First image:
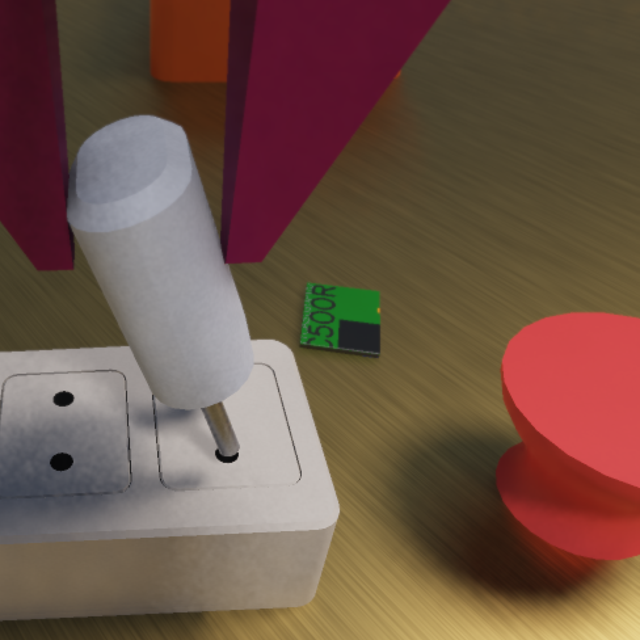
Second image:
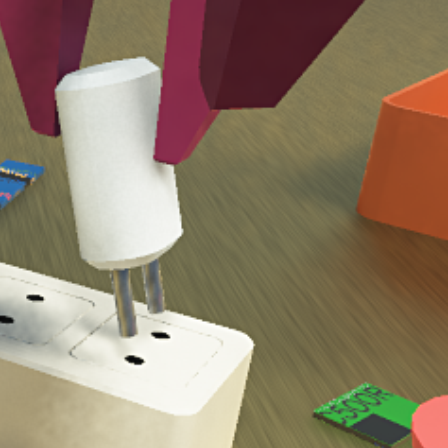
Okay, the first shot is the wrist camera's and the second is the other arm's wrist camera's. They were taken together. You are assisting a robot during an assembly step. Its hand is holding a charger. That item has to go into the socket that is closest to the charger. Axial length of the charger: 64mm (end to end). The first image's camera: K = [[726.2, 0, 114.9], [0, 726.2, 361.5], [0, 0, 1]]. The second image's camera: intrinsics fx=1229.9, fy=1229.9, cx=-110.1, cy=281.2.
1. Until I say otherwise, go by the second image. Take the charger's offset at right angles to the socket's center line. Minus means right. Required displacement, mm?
-2.0 mm

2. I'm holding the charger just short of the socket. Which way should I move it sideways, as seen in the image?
Right.

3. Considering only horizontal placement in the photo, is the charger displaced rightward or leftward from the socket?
It's displaced leftward.

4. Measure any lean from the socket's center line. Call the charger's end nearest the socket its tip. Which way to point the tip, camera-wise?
Away from the camera.

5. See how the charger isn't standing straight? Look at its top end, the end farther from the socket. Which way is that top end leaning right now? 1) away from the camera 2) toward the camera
1

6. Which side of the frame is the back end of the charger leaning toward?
Left

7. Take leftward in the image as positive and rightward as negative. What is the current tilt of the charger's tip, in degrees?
-17°

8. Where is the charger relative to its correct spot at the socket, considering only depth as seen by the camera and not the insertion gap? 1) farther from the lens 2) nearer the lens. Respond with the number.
2

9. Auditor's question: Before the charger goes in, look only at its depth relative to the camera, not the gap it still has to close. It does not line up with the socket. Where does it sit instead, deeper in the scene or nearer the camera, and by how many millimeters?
Nearer the camera, 5.1 mm

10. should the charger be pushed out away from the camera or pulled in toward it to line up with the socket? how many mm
pushed out away from the camera, 5.1 mm
